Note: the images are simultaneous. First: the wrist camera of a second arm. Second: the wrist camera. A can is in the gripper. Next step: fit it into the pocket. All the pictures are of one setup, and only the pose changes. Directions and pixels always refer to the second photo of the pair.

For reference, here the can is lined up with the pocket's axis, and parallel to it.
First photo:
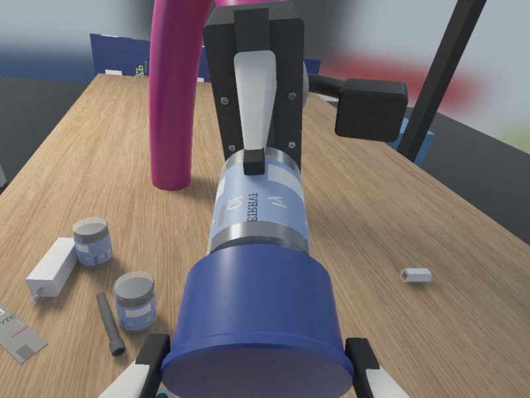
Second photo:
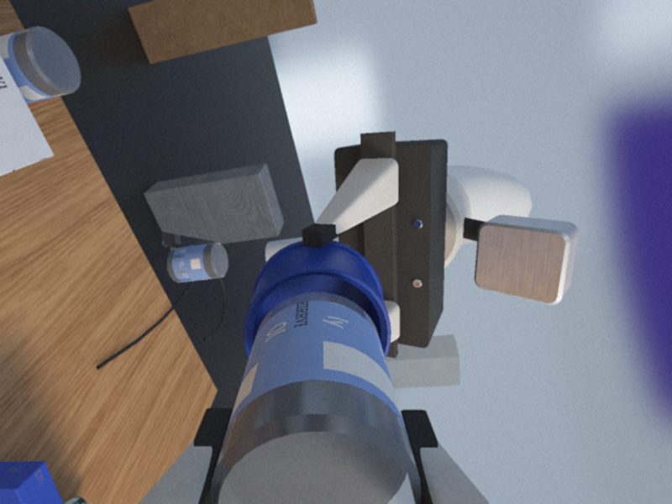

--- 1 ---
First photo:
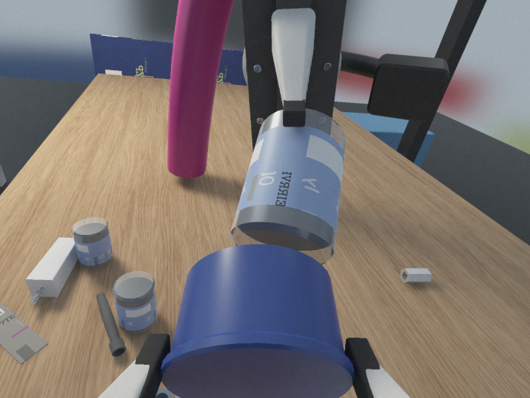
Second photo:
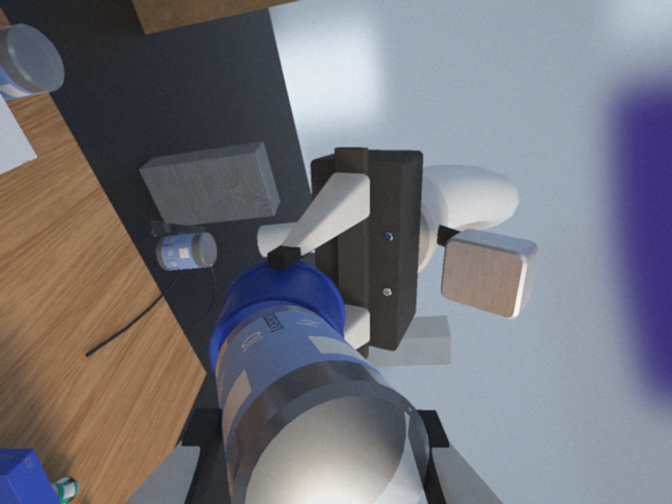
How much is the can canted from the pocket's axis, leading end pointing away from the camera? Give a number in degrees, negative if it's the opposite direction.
16
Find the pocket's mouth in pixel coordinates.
(277, 356)
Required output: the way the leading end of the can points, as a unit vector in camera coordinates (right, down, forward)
[-0.33, -0.13, 0.94]

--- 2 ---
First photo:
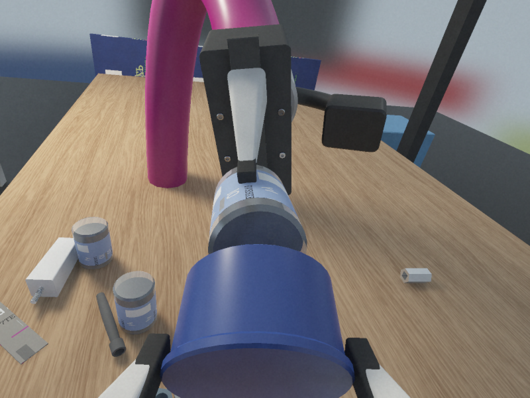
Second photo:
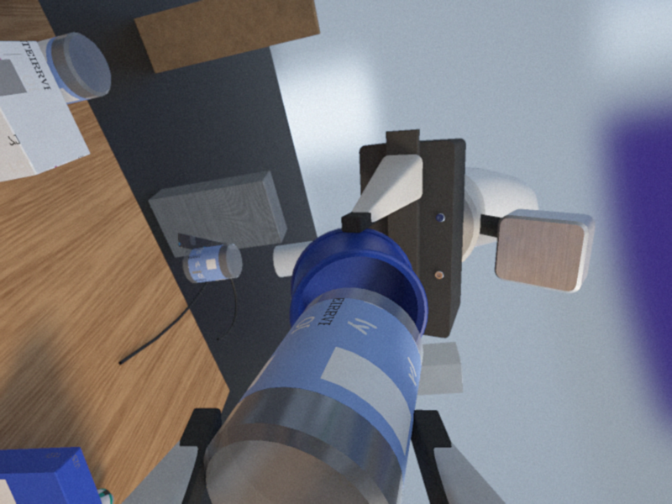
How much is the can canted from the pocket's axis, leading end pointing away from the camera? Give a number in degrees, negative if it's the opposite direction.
-2
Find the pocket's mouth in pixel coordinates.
(359, 316)
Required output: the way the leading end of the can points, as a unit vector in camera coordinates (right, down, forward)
[0.30, -0.37, 0.88]
